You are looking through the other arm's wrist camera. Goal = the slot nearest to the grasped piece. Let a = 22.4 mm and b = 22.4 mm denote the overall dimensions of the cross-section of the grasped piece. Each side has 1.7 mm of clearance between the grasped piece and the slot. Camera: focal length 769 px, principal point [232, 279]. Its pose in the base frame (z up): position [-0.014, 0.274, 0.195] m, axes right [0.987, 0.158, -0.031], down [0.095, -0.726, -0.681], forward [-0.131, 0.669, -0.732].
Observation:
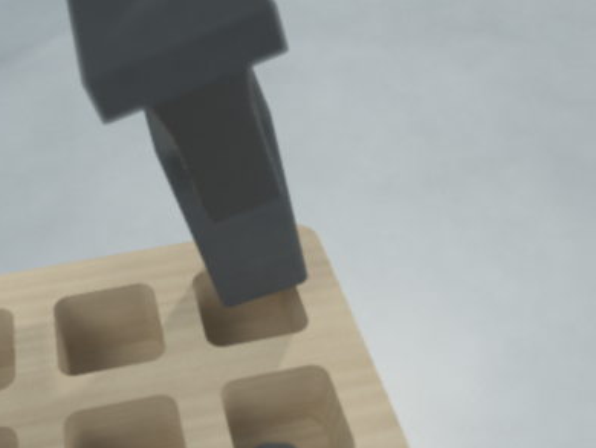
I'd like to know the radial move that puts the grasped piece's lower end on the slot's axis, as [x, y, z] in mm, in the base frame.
[-0.5, -7.9, 0.0]
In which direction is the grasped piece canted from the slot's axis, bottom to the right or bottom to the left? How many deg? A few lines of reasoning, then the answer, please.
Bottom at [255, 261]
10 mm back along its center line: [247, 239]
If it were straight, that would be at [254, 232]
The difference has a component of 7.0 px to the left
At about 4.15 px/mm, that's 7.0 / 4.15 = 1.7 mm
Its top leans asin(1.7 / 10) = 10° that way, so its bottom points to the right
Final answer: 10° right
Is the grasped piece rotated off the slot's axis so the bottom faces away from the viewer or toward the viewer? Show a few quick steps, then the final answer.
Bottom at [255, 261]
10 mm back along its center line: [247, 239]
If it were straight, that would be at [254, 232]
The difference has a component of 5.8 px toward the viewer
At about 2.88 px/mm, that's 5.8 / 2.88 = 2.0 mm
Its top leans asin(2.0 / 10) = 12° that way, so its bottom points away from the viewer
Final answer: away
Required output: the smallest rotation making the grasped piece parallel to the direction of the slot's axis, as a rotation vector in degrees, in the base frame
[-13, 8, 0]
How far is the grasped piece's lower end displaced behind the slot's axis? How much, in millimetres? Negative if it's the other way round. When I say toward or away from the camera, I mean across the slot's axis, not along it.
7.8
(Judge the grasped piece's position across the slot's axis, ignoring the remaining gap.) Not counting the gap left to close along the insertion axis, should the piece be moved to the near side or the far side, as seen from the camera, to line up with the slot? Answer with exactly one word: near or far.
near
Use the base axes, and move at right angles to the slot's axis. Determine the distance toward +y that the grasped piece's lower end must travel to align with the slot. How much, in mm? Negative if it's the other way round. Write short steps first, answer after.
Move to the right ≈ -1.8 mm, along [0.99, 0.16, 0.00]
Move away from the viewer ≈ -7.8 mm, along [-0.16, 0.99, 0.00]
y: -1.8 × 0.16 + -7.8 × 0.99 = -8.0 mm
Final answer: -8.0
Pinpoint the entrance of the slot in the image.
[248, 300]
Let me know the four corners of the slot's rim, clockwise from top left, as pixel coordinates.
[189, 273], [285, 256], [312, 330], [208, 350]
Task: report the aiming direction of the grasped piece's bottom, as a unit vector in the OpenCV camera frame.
[0.20, 0.51, 0.84]
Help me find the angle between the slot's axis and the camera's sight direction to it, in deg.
41
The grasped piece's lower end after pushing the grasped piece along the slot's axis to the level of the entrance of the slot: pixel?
[255, 278]
